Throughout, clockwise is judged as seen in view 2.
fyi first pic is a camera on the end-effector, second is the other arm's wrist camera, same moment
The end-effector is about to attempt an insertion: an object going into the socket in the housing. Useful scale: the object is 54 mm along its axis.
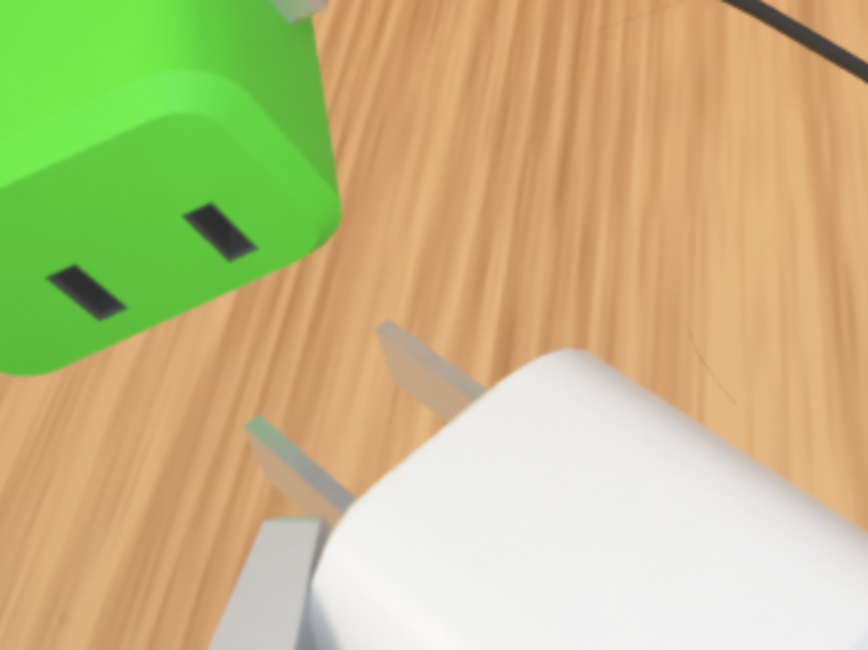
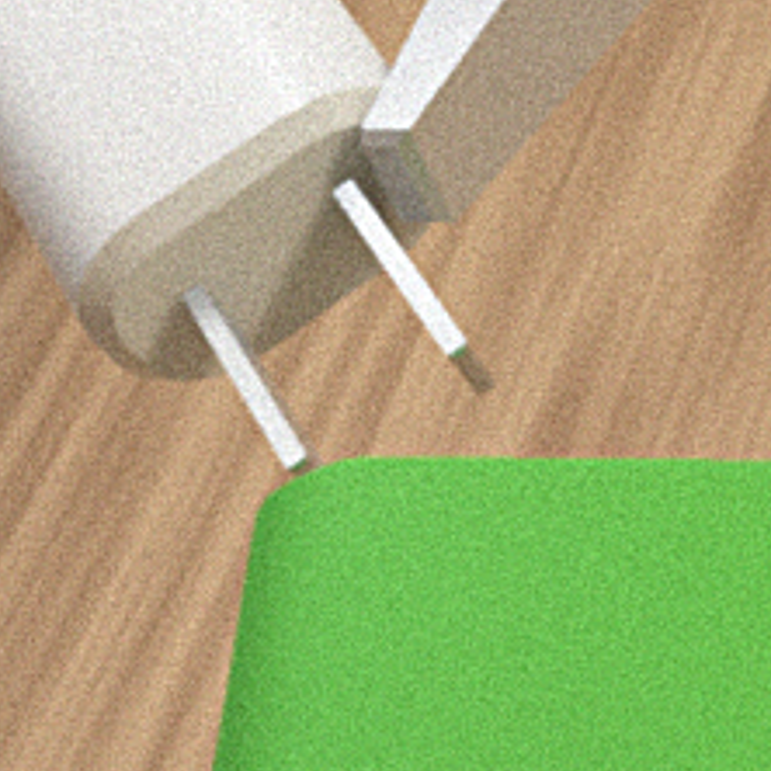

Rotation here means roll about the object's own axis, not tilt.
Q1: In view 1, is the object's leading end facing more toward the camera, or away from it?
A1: Away
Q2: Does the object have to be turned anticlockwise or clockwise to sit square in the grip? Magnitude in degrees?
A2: Anticlockwise, 9.2°
